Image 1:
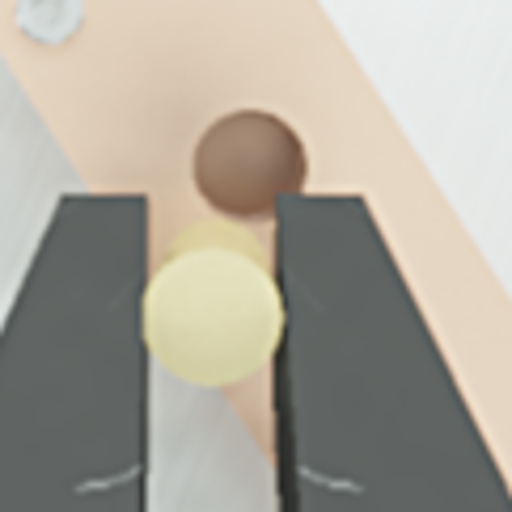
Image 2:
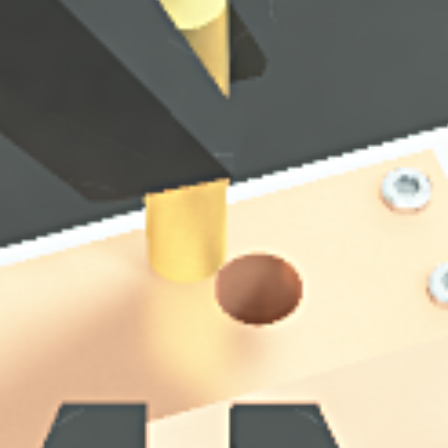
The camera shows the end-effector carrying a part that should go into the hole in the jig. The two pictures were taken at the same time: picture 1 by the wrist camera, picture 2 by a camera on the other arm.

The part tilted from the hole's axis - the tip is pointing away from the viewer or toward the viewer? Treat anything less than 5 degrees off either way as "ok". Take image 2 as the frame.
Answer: ok
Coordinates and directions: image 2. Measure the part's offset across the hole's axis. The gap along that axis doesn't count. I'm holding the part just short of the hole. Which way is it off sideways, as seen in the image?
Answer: Left.
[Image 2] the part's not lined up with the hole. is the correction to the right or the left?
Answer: to the right
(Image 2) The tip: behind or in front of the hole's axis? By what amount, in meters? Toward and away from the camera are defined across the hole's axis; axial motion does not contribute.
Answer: behind, 0.005 m
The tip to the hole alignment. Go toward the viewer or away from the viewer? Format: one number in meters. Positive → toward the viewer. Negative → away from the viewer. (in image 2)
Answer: +0.005
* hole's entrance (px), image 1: (250, 167)
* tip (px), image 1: (215, 272)
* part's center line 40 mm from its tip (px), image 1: (211, 317)
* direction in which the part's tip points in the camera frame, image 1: [0.02, -0.02, 1.00]
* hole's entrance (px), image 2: (258, 288)
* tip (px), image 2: (187, 251)
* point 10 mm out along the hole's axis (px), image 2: (259, 234)
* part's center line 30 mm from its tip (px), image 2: (182, 67)
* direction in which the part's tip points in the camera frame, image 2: [0.03, 0.56, 0.83]
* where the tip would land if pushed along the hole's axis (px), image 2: (187, 252)
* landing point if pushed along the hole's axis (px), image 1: (215, 272)
